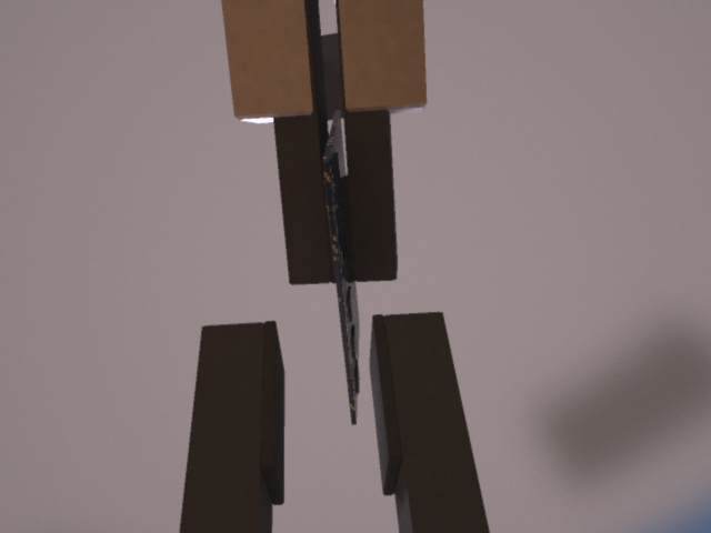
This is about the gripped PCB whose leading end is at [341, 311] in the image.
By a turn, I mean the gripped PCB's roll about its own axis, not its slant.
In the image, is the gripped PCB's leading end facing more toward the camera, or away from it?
Toward
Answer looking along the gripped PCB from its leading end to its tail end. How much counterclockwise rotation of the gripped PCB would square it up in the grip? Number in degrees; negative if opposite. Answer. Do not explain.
+1
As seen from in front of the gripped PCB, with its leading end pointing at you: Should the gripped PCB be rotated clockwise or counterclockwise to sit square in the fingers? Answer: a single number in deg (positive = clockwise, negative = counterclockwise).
-1
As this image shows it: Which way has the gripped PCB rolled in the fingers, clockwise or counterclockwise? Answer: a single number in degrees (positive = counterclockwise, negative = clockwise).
-1
